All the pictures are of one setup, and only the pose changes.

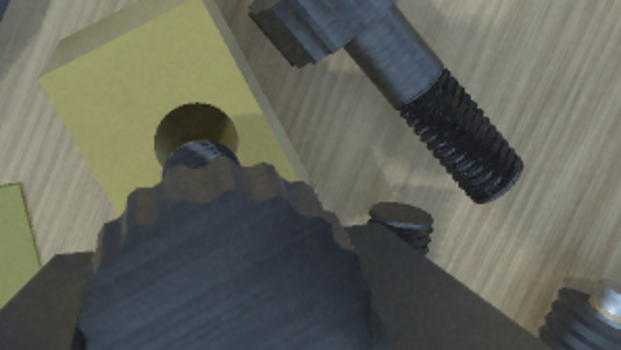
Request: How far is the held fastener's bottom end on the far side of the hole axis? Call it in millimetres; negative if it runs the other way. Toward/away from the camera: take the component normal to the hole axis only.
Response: 1
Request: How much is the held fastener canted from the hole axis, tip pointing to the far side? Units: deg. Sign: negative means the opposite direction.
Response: 1.9
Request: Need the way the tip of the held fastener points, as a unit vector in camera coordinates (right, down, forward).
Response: [-0.18, -0.16, 0.97]

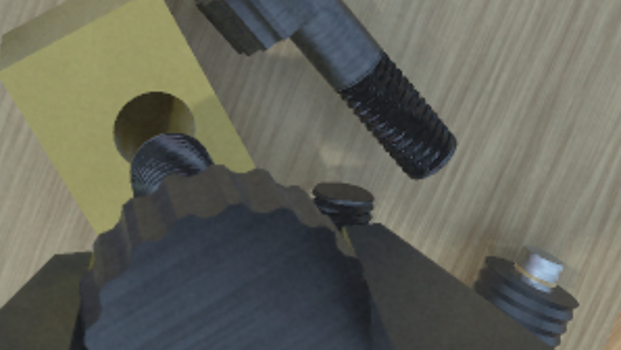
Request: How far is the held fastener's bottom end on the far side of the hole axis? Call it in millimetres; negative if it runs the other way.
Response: 0
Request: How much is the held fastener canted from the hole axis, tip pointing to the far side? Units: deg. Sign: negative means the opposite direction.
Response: -0.4
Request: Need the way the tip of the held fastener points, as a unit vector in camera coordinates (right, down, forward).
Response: [-0.27, -0.20, 0.94]

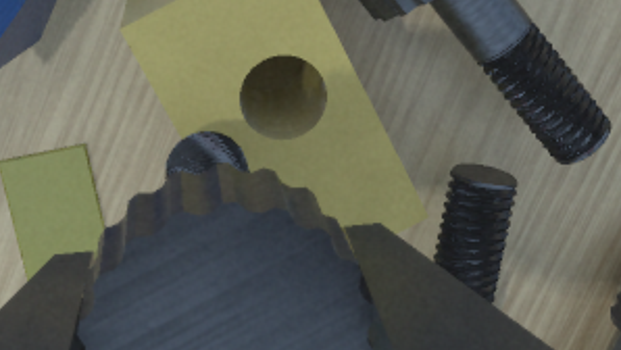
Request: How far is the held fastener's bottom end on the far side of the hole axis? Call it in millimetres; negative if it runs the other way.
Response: 8
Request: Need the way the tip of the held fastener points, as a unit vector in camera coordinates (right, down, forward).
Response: [-0.17, -0.20, 0.96]

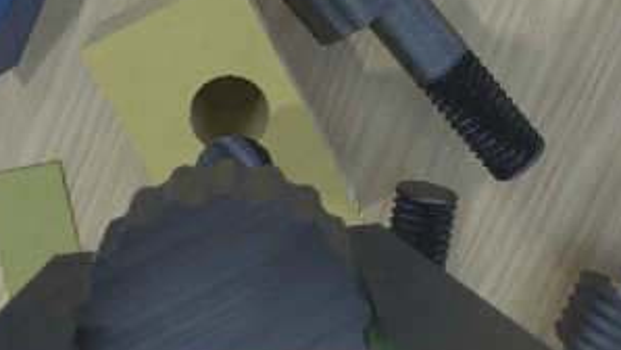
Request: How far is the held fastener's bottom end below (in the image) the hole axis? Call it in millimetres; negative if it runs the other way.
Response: 5
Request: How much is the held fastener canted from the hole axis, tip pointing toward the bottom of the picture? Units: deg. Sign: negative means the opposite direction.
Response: -0.8
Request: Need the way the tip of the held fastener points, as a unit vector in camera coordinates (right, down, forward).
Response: [-0.08, -0.17, 0.98]

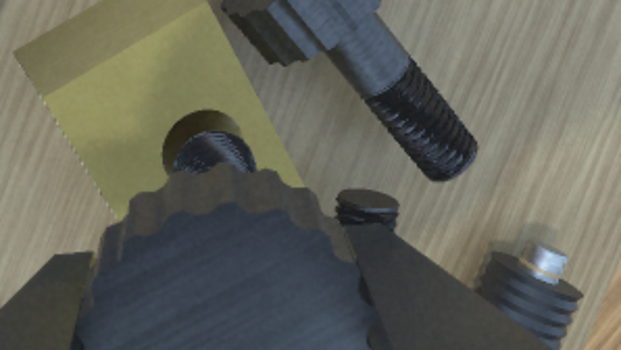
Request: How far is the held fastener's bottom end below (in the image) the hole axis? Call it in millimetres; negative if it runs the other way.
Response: -1
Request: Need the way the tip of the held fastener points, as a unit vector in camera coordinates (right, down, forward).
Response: [-0.14, -0.20, 0.97]

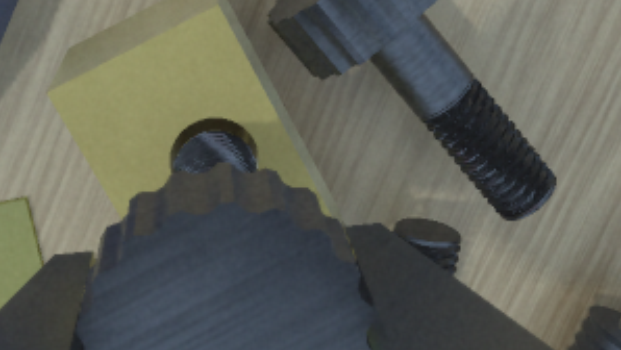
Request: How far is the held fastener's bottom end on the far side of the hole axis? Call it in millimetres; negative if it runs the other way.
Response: 0
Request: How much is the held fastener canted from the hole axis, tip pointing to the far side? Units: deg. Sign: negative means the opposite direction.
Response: 0.0
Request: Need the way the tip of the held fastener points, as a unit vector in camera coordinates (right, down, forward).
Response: [-0.14, -0.20, 0.97]

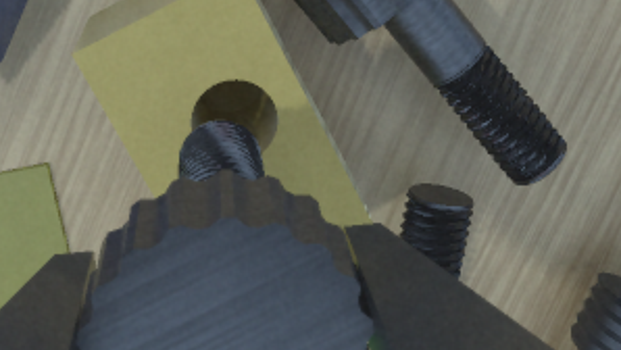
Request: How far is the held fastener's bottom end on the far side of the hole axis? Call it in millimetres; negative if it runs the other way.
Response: 3
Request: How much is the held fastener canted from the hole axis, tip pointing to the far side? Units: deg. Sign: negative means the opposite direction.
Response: -3.0
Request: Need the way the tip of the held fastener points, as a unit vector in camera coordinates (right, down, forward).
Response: [-0.13, -0.26, 0.96]
